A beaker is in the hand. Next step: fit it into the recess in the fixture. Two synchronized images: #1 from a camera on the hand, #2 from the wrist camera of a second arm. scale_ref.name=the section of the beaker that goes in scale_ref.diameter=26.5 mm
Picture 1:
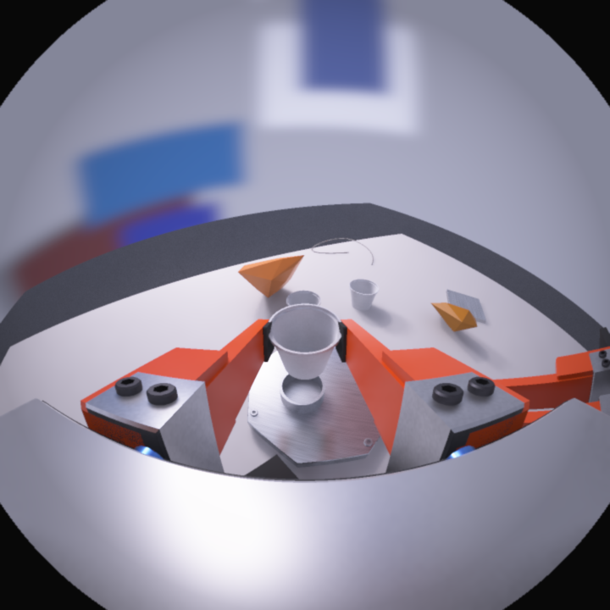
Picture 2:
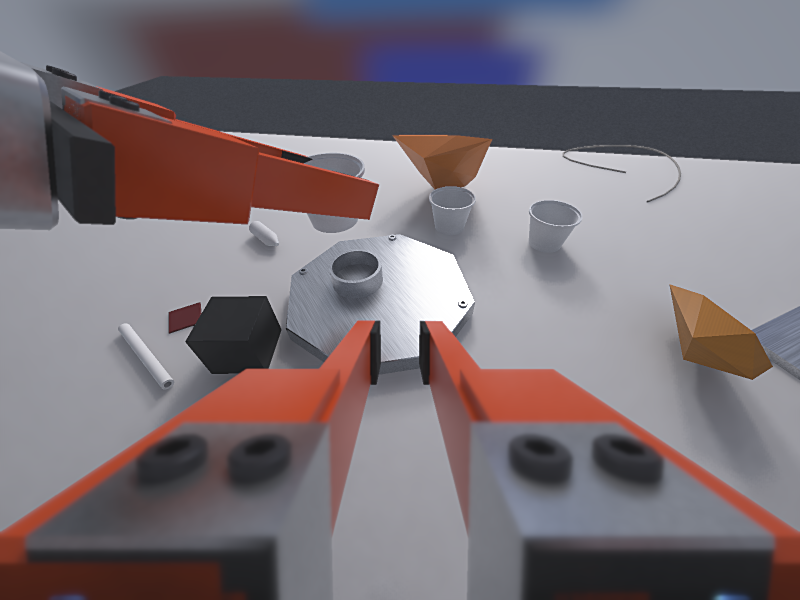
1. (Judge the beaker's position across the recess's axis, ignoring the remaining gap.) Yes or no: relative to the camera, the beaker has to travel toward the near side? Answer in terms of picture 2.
No

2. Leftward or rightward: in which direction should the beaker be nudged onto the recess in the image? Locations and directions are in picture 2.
Rightward

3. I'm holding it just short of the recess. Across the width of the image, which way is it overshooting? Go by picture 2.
To the left.

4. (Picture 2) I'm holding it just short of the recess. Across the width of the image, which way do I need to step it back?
To the right.
